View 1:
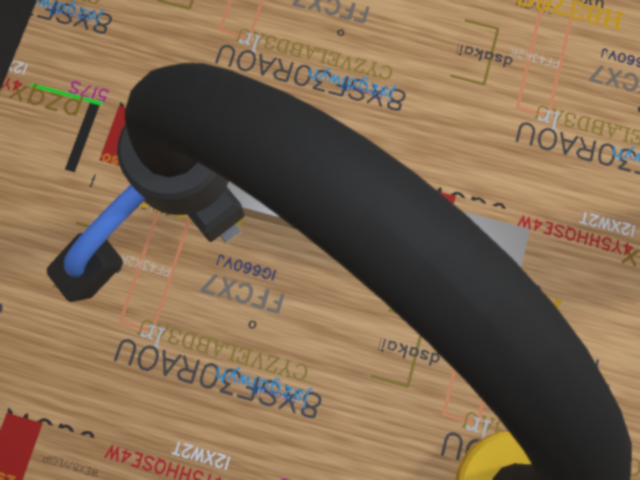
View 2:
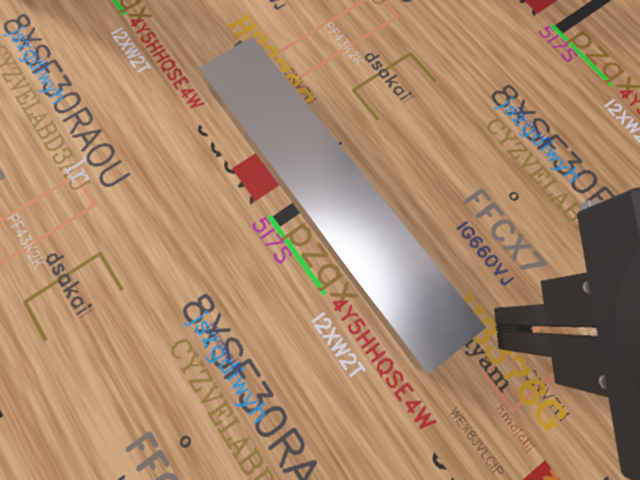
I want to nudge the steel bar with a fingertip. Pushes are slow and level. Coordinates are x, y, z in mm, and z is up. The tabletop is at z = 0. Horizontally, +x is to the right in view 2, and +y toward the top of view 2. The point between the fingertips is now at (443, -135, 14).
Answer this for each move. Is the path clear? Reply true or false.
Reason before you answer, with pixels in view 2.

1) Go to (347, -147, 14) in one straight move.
Path of the gripper's tip: (503, 328) to (350, 347)
Height above the table: 14 mm to 14 mm
After 12 mm, a finger hits the steel bar at (476, 327).
Answer: false
